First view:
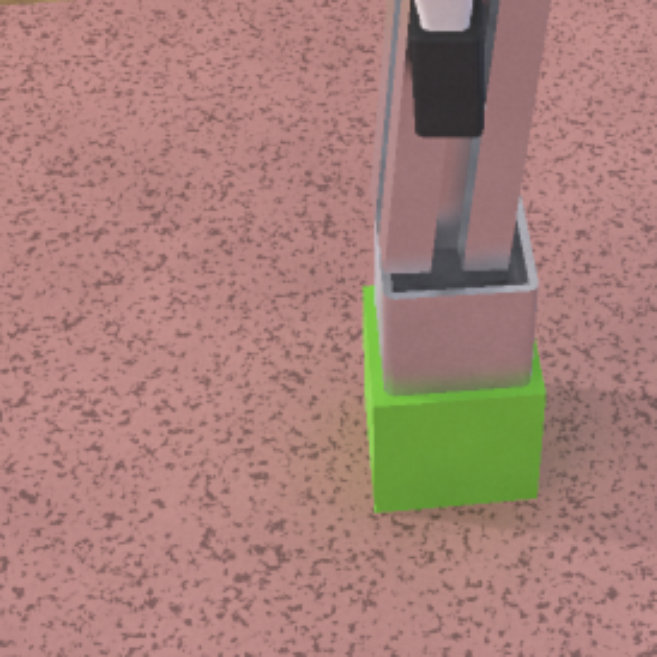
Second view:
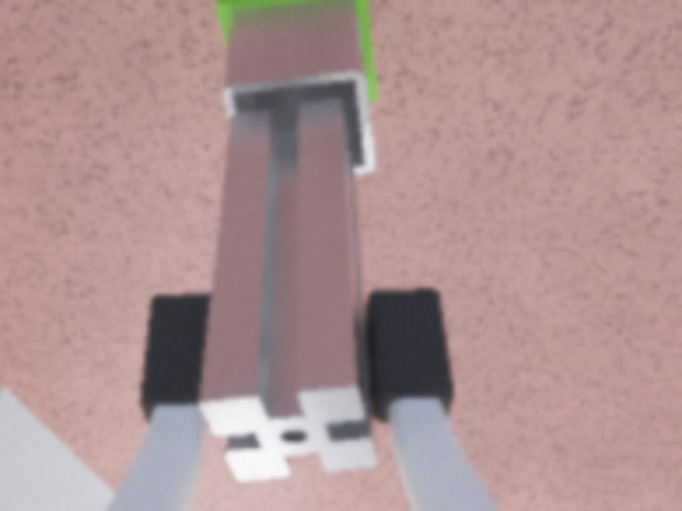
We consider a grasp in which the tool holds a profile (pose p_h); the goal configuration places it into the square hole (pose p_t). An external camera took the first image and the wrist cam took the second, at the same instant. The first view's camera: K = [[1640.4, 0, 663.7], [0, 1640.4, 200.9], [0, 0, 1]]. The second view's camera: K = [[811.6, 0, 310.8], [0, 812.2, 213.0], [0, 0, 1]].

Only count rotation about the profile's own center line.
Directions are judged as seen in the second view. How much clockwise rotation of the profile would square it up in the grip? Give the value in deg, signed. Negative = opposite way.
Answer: 11
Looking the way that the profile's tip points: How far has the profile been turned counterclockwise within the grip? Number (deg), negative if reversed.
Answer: 11
